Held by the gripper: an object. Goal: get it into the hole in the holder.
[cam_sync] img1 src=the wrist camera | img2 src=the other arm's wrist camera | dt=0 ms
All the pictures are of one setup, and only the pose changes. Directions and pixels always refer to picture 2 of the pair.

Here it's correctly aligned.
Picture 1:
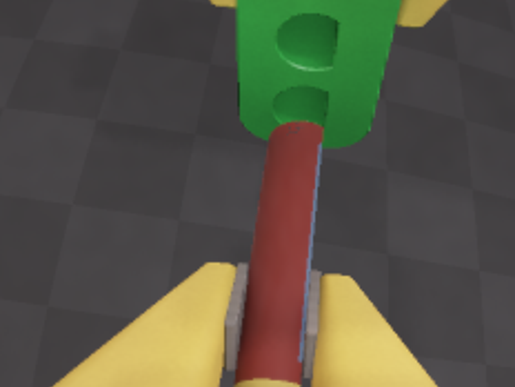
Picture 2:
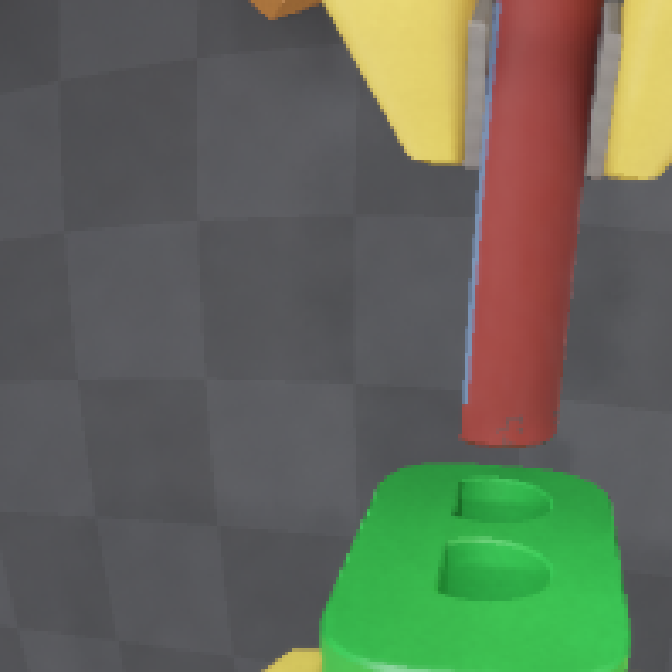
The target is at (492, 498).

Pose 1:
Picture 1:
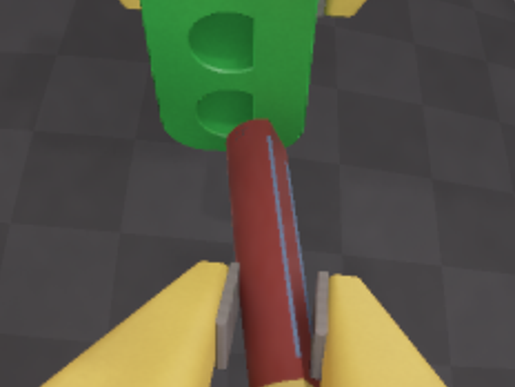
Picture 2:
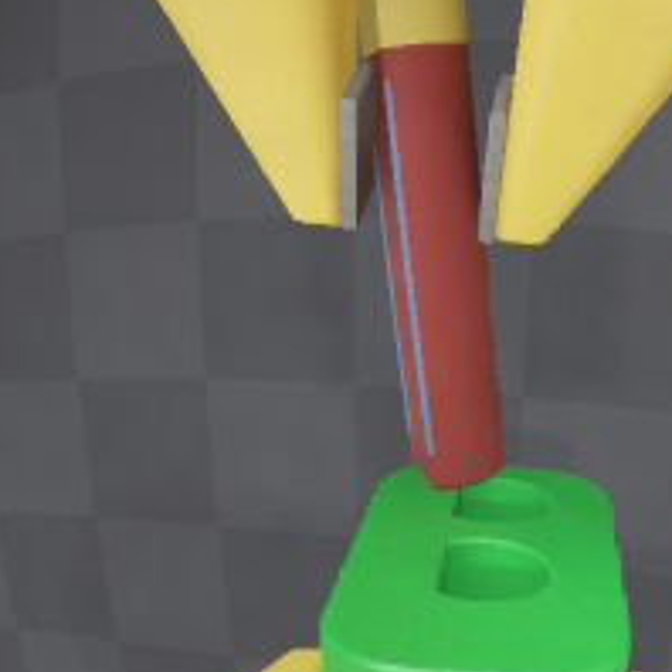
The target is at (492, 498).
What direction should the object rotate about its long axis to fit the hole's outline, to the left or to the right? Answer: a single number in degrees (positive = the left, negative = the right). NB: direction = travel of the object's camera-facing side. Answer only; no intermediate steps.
+20
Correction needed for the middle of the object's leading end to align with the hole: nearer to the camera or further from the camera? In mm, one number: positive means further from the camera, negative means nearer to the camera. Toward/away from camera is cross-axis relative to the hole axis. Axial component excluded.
-5.7
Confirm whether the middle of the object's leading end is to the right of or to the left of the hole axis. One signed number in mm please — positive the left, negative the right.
+4.6
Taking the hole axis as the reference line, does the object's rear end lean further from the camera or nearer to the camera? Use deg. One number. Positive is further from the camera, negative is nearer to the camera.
0
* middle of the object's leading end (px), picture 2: (452, 471)
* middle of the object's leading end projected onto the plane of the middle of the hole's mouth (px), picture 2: (452, 478)

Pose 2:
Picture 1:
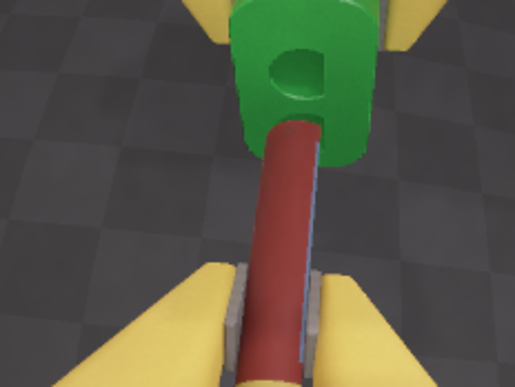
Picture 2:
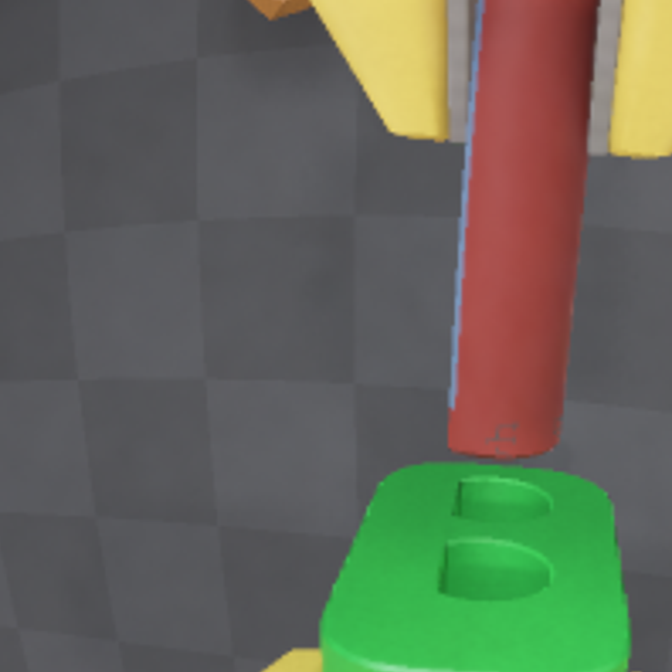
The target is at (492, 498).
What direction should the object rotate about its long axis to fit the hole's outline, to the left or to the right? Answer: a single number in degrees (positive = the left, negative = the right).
-5
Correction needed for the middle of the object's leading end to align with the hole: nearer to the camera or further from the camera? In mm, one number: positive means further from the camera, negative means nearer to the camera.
+10.6
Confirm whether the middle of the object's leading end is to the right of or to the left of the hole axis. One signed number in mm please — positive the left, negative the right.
+0.3
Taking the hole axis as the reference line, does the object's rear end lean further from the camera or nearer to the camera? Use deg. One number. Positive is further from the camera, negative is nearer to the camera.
0
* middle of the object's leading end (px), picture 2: (494, 439)
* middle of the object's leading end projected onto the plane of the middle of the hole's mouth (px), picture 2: (487, 538)

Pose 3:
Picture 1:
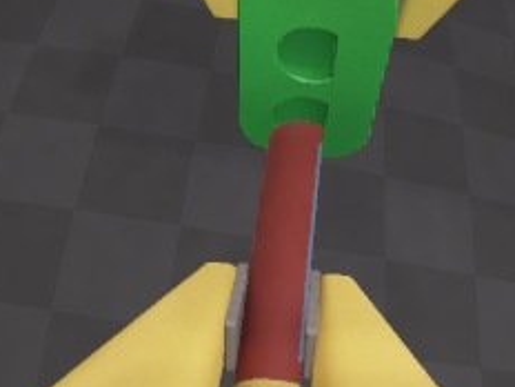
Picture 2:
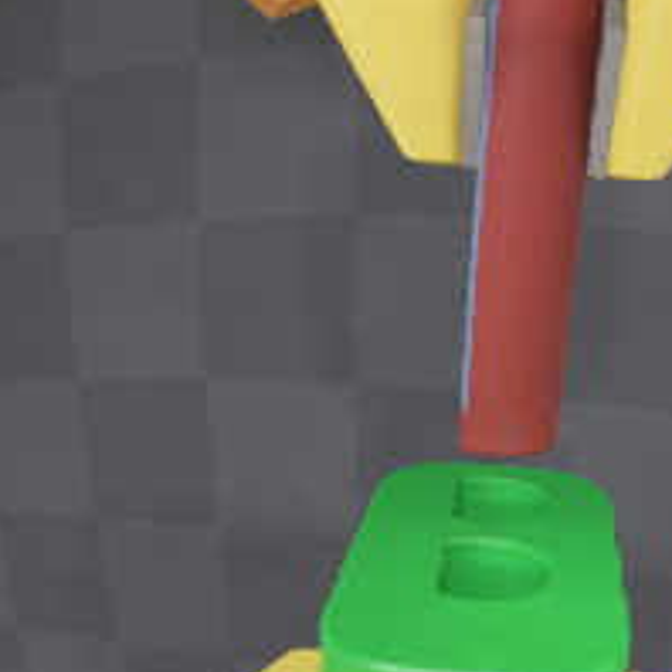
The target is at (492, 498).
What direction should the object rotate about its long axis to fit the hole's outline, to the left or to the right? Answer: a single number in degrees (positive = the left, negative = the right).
0
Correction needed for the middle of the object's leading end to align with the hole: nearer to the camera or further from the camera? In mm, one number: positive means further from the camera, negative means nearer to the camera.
+3.1
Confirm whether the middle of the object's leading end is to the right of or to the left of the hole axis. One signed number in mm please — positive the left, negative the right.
0.0
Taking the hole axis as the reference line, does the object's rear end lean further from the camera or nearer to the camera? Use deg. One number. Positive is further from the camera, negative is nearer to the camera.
0
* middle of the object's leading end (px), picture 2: (497, 438)
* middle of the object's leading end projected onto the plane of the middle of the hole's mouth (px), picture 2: (491, 509)

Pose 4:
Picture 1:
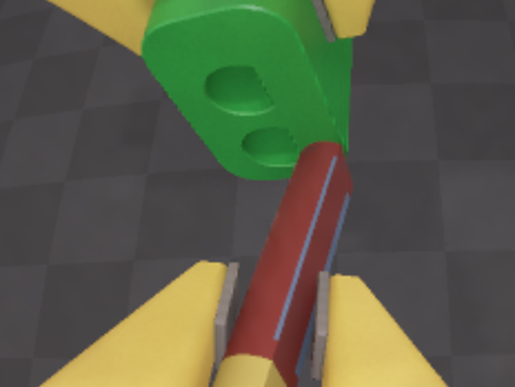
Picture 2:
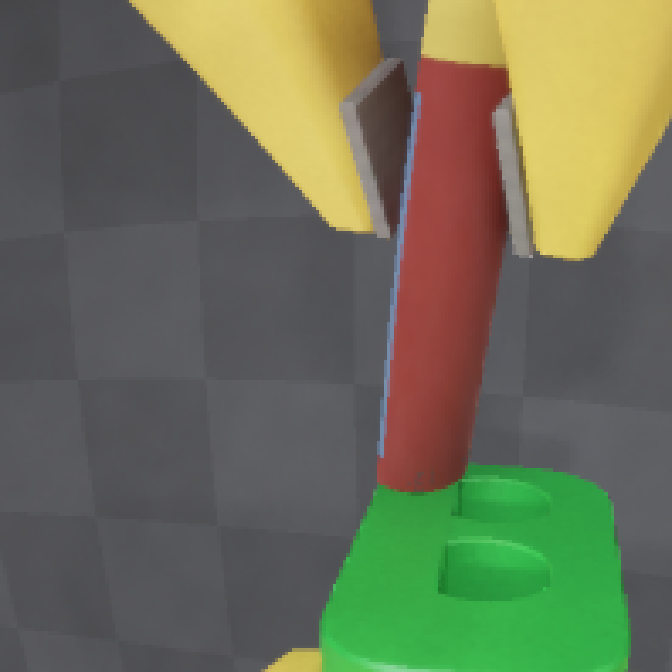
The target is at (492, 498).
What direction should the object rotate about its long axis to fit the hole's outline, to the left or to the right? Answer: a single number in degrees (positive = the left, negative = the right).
+2
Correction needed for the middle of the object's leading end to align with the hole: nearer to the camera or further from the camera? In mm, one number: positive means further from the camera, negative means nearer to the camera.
-5.6
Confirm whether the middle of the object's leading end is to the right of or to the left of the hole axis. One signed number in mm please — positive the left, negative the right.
+8.9
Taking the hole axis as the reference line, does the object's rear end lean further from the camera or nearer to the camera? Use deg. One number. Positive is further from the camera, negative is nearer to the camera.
-18
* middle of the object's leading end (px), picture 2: (413, 461)
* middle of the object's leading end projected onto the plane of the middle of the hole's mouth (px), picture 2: (412, 477)

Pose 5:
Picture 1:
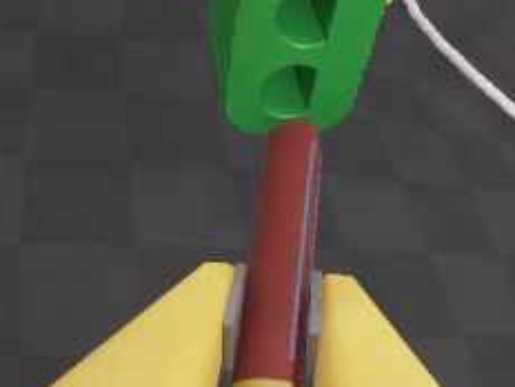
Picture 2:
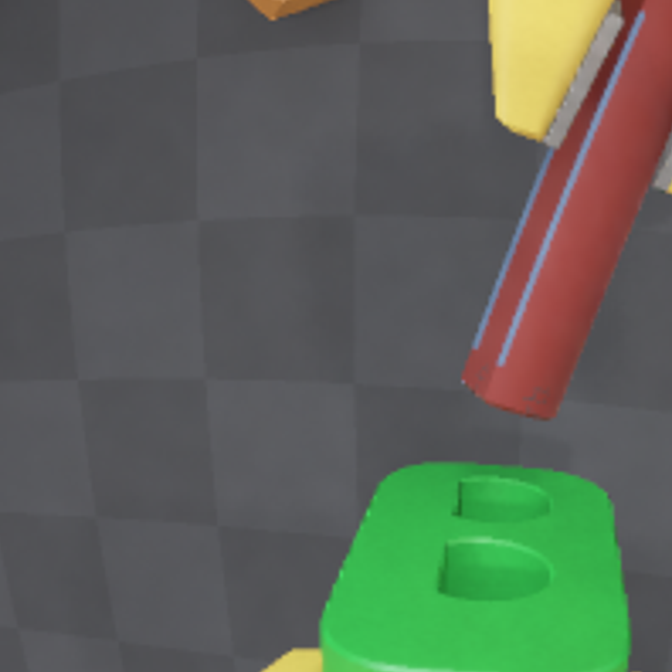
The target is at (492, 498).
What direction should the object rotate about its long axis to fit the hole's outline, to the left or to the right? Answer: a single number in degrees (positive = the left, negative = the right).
+18
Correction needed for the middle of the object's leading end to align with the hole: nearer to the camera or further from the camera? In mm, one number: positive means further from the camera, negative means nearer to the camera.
-3.2
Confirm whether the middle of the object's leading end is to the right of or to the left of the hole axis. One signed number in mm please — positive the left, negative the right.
0.0
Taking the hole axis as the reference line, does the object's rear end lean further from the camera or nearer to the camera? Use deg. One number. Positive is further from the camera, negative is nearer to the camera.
+8
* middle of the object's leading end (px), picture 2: (500, 401)
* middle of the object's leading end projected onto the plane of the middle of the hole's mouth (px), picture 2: (493, 488)
